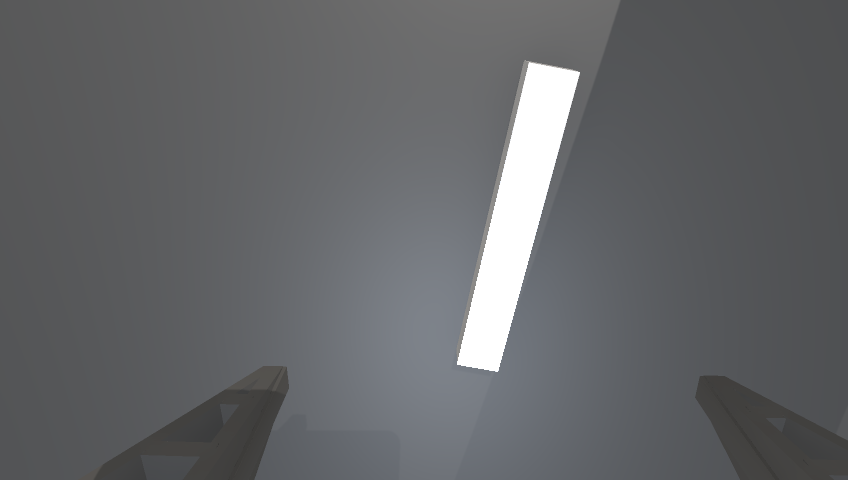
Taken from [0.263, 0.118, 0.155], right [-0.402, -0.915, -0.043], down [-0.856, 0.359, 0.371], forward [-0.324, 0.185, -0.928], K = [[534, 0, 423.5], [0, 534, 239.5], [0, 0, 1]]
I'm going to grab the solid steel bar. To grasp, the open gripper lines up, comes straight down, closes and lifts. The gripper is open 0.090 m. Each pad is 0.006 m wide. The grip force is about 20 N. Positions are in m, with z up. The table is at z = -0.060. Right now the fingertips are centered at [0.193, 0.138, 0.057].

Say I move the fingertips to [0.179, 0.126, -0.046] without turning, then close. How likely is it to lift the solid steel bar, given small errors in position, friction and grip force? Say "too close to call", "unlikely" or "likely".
too close to call
